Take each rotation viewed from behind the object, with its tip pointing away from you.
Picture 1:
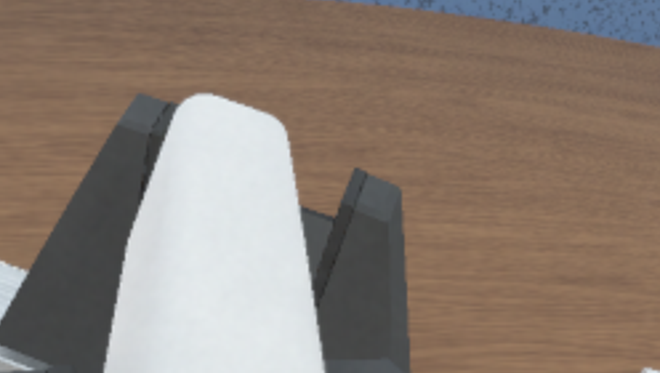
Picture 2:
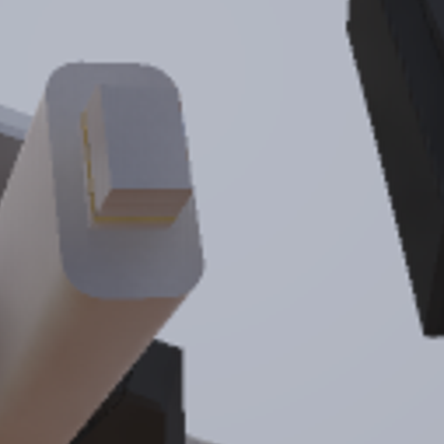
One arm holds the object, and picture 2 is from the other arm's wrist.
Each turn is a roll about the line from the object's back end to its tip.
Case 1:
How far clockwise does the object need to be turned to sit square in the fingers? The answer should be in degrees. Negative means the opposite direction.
-21
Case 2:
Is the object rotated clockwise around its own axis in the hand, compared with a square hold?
Yes
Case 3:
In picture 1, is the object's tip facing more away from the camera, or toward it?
Away
